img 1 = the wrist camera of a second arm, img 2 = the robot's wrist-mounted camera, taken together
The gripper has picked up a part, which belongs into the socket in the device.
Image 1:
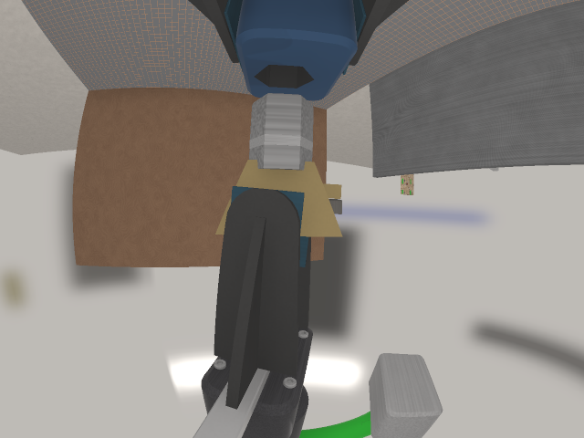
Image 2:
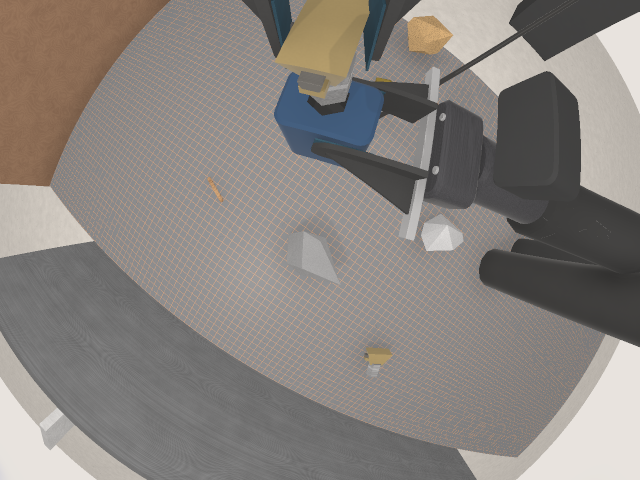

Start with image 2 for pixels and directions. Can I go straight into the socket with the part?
Yes. It's lined up and straight, so guide it straight in.
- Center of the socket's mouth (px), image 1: [284, 77]
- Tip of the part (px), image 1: [283, 103]
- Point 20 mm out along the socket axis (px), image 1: [281, 127]
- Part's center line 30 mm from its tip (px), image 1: [279, 185]
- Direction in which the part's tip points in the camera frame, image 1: [0.03, -0.99, -0.14]
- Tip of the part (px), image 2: [328, 87]
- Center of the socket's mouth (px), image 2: [328, 97]
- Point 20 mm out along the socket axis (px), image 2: [328, 77]
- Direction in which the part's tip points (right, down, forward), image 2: [0.02, -0.08, 1.00]
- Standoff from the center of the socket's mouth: 10.6 mm
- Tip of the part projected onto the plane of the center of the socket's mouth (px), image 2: [328, 97]
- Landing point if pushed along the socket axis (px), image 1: [284, 77]
